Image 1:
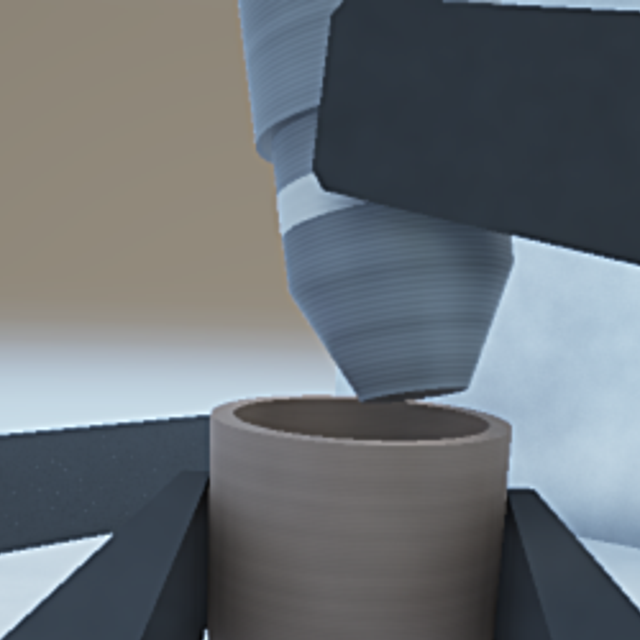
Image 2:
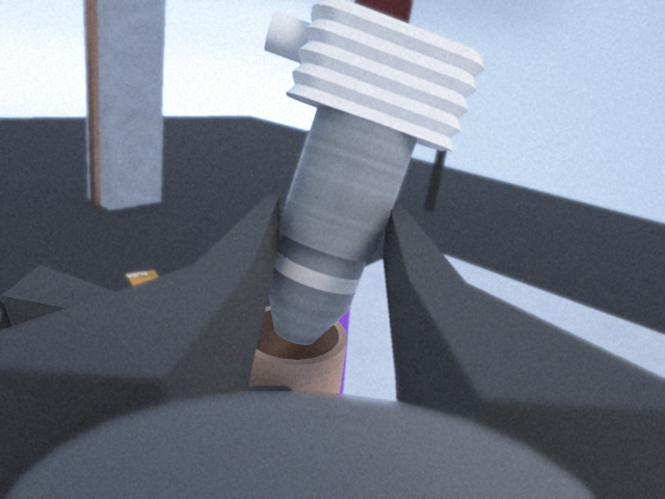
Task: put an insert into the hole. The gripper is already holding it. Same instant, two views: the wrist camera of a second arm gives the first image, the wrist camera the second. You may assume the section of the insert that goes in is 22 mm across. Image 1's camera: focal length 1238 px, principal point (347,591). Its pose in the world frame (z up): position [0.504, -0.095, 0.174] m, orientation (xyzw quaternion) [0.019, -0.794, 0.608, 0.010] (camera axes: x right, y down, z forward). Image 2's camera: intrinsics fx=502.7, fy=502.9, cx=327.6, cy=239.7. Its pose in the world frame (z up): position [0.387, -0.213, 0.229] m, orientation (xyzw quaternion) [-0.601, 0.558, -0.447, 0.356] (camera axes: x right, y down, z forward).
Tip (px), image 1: (414,395)
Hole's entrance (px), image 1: (361,417)
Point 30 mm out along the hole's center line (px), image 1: (379,87)
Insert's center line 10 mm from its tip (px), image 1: (402,292)
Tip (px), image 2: (294,334)
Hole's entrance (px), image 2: (292,331)
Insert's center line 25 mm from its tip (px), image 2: (325,243)
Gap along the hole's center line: 2.3 mm
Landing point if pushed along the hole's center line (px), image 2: (293,342)
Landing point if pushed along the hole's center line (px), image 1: (413,419)
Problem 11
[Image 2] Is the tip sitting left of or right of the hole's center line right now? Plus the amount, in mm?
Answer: 0.6 mm right
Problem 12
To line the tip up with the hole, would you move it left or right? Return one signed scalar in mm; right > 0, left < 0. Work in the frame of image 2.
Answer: -0.6
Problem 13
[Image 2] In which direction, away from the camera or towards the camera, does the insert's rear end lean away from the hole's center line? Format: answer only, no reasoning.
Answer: Away
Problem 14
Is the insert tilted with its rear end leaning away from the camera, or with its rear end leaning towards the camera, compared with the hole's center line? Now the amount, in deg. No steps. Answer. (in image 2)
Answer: 10° away
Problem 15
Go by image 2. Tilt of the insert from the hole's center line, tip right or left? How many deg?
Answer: 13° left
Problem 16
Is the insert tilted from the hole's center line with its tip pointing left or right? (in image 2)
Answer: Left
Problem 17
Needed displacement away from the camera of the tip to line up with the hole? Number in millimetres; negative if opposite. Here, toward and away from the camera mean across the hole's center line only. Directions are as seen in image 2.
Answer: 5.1
